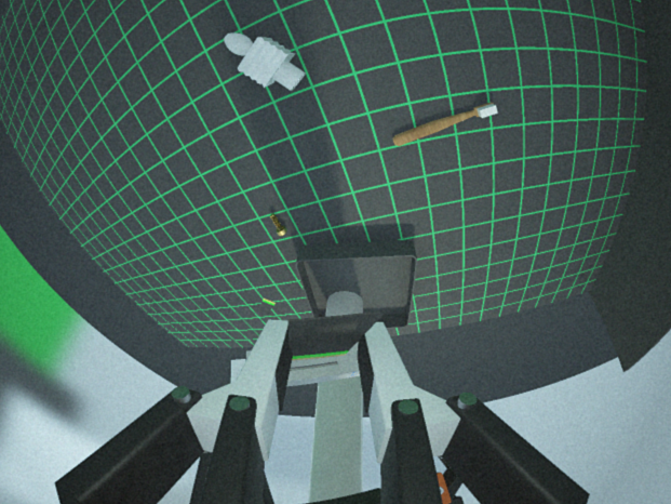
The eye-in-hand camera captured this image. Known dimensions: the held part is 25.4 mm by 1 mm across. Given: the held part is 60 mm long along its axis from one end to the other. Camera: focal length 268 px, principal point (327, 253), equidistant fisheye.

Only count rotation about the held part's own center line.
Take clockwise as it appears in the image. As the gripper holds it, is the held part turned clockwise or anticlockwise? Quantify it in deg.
Anticlockwise, 9°

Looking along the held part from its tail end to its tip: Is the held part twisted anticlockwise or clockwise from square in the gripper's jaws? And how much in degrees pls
Anticlockwise, 9°

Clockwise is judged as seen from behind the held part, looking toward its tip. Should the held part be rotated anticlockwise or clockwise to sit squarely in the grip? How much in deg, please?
Clockwise, 9°

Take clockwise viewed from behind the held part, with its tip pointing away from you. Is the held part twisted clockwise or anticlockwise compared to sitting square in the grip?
Anticlockwise
